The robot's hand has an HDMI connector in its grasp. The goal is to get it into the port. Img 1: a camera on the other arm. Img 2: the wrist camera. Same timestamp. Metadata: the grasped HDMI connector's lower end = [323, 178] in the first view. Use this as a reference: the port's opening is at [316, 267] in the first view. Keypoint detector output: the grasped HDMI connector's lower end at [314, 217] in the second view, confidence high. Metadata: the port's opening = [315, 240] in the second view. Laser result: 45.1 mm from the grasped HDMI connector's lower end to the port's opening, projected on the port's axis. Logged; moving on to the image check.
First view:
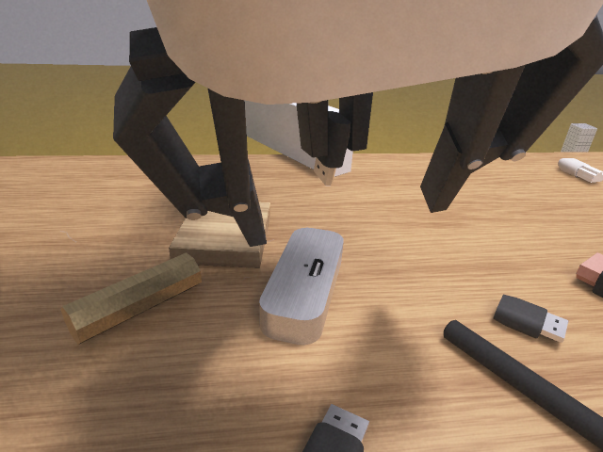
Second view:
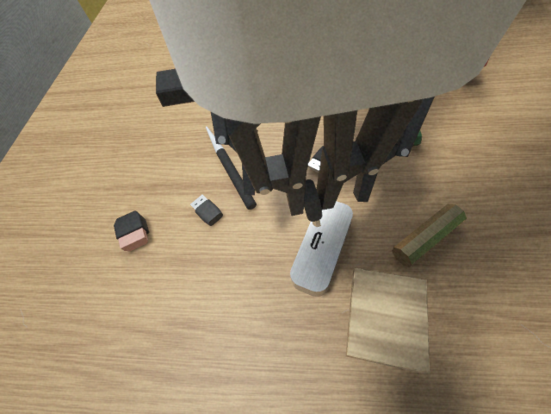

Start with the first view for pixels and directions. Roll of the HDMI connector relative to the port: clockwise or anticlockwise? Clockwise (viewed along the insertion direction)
anticlockwise

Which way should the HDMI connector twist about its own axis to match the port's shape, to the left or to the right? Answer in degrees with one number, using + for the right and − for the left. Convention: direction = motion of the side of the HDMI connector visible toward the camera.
-34.1

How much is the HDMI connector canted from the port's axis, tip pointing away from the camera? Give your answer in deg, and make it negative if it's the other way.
1.8

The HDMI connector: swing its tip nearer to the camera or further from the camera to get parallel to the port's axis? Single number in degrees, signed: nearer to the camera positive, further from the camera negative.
1.8

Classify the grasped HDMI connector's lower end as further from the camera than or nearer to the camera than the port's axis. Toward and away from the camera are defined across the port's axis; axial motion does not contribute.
further

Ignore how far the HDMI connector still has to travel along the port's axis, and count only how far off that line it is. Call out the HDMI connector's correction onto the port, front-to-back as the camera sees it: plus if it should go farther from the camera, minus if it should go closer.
-5 mm
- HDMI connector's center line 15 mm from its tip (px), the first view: [330, 147]
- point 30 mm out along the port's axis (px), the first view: [320, 213]
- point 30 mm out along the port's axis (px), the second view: [316, 221]
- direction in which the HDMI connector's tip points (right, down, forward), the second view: [0.22, 0.55, 0.81]
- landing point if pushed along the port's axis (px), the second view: [314, 246]
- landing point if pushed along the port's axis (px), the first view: [317, 261]
